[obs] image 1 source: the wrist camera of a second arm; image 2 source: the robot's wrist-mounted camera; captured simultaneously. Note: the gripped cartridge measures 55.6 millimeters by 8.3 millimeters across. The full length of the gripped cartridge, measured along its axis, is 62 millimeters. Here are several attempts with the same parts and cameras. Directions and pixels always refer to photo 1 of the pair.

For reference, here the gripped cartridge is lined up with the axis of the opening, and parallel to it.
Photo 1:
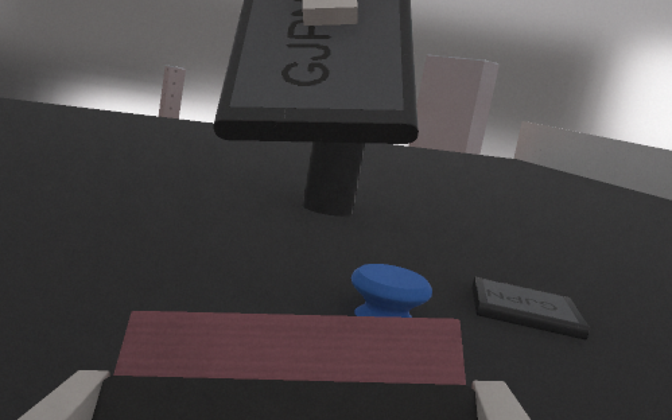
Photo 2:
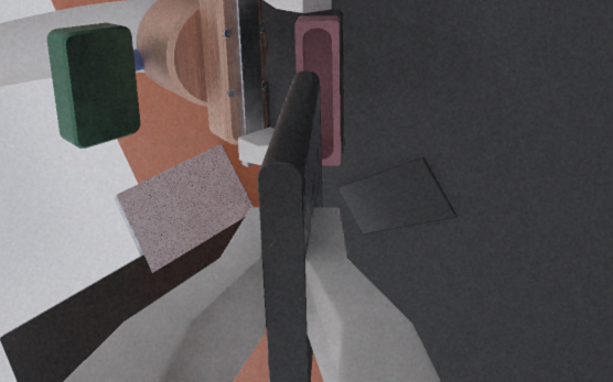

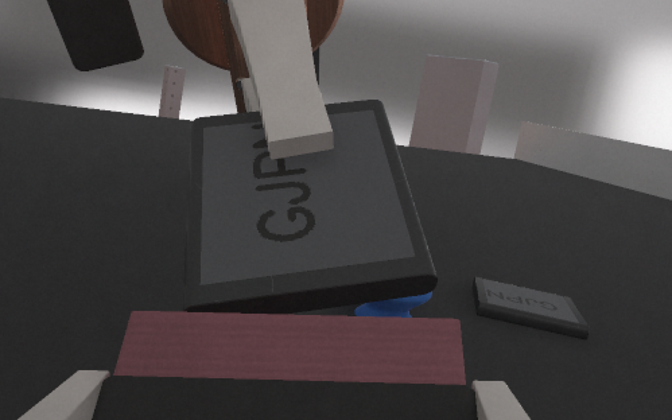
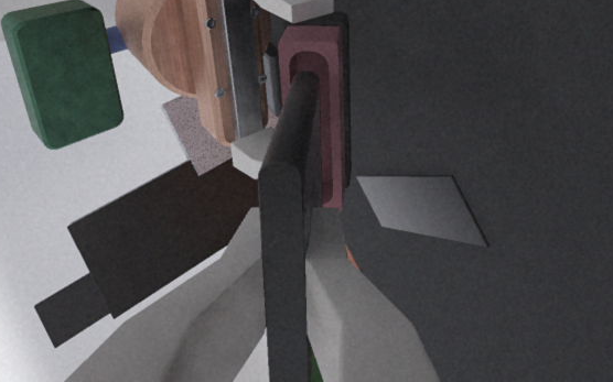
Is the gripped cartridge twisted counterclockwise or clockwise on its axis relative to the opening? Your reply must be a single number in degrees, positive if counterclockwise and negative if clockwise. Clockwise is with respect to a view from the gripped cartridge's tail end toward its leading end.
0

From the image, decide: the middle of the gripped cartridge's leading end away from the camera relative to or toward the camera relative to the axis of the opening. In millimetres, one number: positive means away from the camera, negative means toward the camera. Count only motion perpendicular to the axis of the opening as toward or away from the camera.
-0.4
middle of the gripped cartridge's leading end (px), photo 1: (313, 300)
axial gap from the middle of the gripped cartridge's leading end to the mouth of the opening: 7.9 mm

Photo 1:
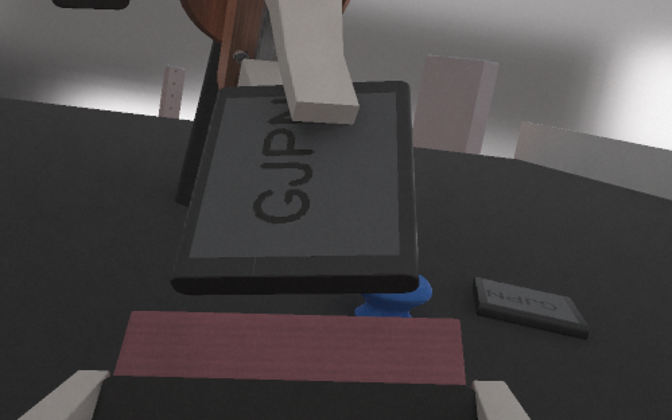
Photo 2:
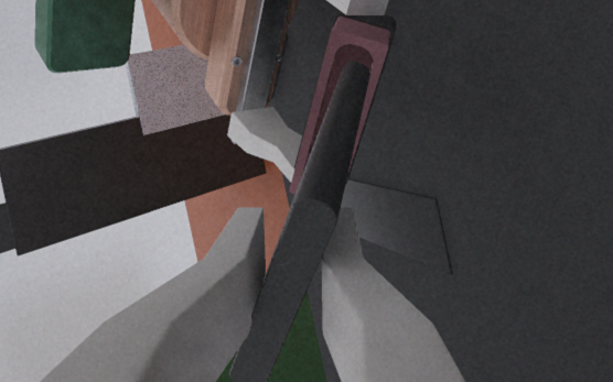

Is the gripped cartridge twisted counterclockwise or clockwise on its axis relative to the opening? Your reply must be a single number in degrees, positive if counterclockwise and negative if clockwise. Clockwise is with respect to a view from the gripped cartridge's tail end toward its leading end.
-5
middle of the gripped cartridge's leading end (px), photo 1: (293, 285)
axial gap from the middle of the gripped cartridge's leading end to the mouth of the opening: 11.5 mm
